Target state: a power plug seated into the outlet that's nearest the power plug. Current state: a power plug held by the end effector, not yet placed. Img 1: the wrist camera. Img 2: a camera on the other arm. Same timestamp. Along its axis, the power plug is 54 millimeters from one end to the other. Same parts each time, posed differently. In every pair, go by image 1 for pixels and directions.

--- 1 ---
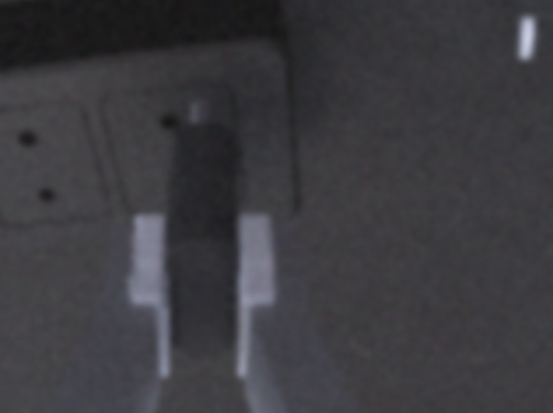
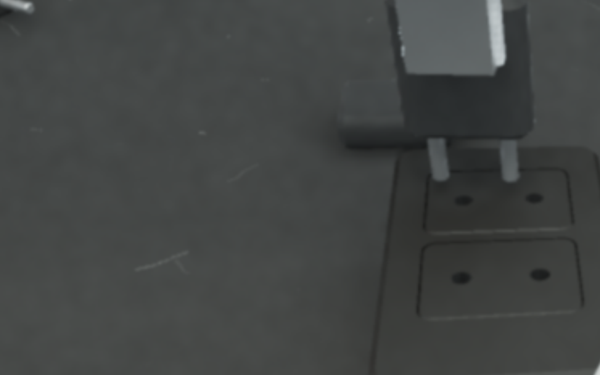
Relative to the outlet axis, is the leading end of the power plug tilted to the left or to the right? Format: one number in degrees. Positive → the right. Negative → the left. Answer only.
1
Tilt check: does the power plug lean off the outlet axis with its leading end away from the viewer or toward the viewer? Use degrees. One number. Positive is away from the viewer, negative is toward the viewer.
2
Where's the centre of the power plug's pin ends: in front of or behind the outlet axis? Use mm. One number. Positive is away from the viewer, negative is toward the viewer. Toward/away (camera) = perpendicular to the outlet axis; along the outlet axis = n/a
-7
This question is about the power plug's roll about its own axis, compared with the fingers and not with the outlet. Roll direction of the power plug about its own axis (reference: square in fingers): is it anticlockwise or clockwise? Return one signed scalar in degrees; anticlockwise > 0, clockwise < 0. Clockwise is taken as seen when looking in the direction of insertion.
0

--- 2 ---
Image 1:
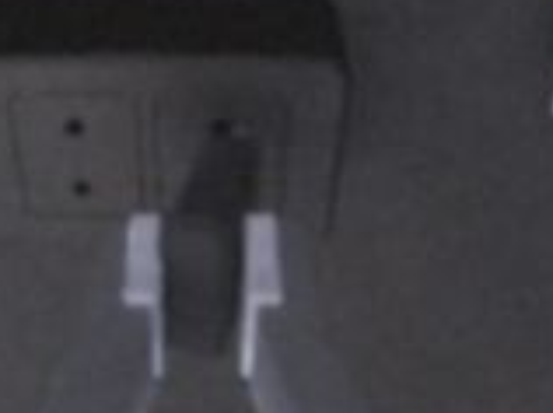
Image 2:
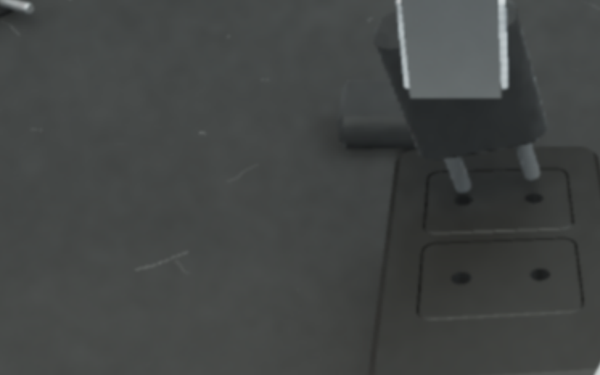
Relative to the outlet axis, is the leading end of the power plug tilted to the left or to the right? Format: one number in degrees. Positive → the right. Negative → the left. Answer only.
10
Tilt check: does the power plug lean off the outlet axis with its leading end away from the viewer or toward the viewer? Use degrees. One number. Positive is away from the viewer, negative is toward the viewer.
12
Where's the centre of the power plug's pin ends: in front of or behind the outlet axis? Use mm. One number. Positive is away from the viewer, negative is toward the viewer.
0
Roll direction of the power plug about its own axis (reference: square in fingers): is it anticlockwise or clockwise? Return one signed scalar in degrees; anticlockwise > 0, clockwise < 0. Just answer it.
-1

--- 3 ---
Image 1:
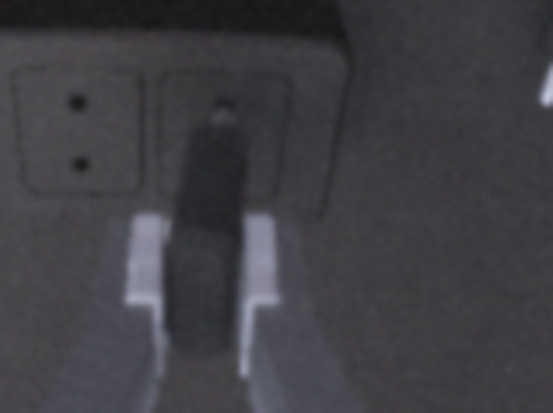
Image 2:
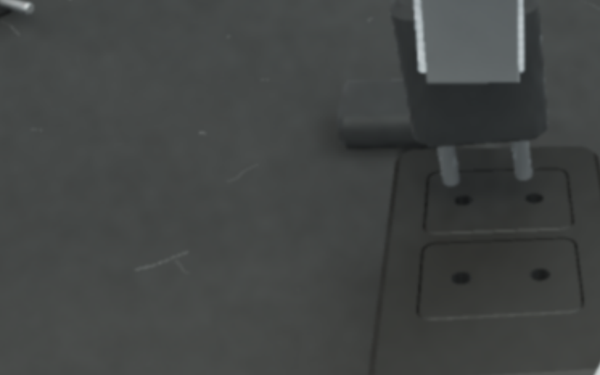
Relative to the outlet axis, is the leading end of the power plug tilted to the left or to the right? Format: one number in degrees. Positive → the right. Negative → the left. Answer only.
6
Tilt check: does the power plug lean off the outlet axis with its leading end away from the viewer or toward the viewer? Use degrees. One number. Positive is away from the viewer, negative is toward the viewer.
3
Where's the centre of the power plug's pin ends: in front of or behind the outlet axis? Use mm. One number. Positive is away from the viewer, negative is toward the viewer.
-3
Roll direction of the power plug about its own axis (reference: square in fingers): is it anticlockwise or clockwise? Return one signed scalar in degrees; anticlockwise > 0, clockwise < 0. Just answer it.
-2
